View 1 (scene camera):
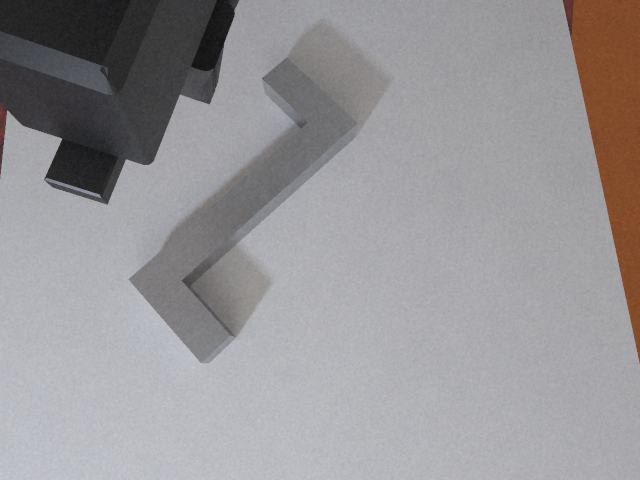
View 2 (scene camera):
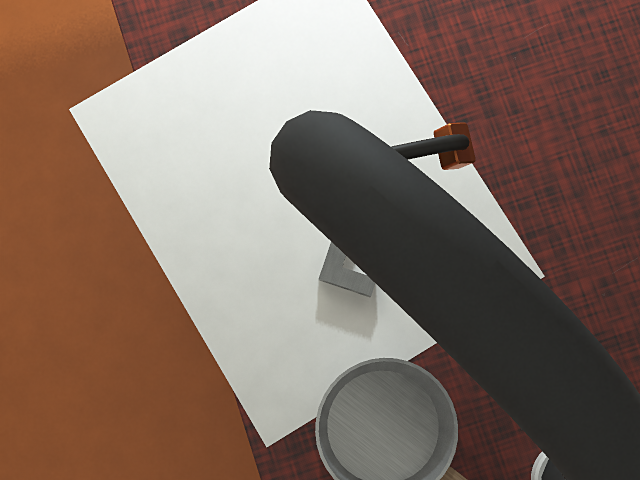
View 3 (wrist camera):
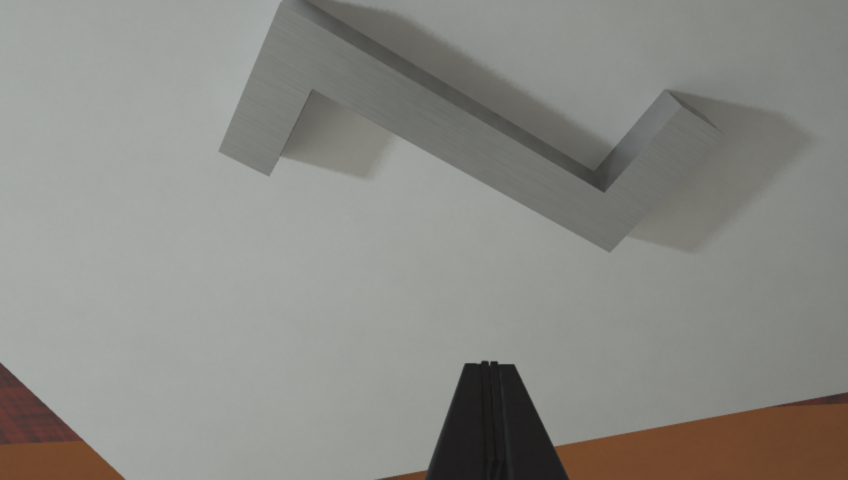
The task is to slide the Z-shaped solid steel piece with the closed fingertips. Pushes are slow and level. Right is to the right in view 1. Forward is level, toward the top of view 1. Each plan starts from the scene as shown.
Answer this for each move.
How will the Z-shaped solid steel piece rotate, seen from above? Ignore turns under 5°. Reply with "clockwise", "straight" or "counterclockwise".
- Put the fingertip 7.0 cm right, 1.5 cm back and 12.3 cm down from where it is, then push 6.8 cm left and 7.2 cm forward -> counterclockwise
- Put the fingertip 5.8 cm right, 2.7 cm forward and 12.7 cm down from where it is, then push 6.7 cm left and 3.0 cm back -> counterclockwise
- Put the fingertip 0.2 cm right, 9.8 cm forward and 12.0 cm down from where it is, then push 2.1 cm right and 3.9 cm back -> clockwise
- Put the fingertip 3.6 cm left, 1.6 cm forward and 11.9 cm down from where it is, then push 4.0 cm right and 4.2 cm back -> counterclockwise
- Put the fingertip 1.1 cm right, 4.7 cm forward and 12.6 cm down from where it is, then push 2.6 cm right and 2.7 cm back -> clockwise
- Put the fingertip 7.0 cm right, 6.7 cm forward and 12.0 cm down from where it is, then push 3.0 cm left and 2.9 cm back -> straight
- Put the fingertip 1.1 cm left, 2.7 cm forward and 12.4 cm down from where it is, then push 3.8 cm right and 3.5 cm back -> clockwise
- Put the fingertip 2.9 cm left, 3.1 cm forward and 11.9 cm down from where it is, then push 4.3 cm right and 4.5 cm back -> straight
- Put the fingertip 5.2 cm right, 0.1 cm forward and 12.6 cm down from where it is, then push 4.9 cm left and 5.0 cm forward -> counterclockwise
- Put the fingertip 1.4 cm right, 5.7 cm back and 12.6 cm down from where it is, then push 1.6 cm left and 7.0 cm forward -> straight
